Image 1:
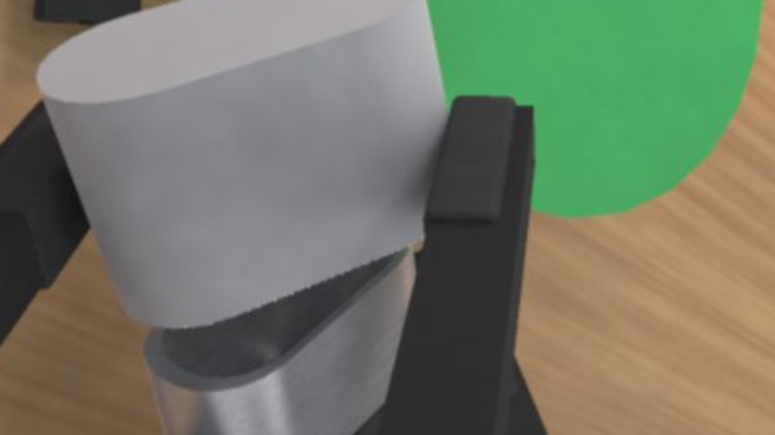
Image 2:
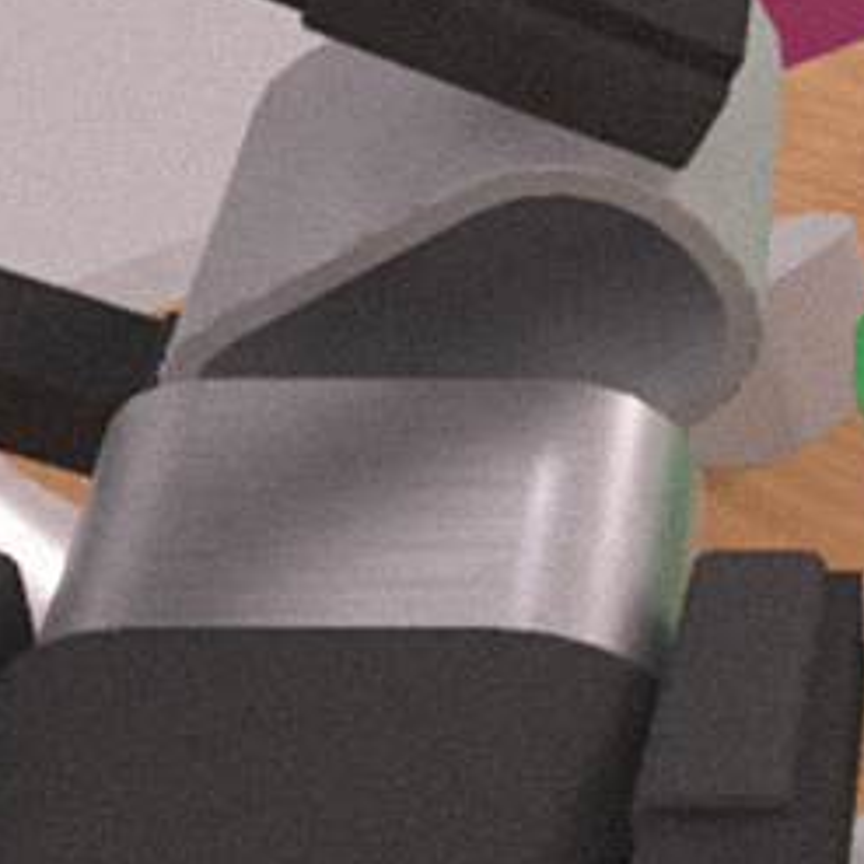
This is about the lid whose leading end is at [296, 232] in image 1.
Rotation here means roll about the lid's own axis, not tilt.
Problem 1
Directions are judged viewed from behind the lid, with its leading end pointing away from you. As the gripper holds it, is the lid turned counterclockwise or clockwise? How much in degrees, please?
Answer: Counterclockwise, 30°
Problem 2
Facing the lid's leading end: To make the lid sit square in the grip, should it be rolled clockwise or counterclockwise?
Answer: Counterclockwise
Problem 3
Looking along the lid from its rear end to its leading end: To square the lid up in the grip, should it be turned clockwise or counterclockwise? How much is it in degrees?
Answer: Clockwise, 30°
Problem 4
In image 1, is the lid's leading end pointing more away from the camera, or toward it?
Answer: Away
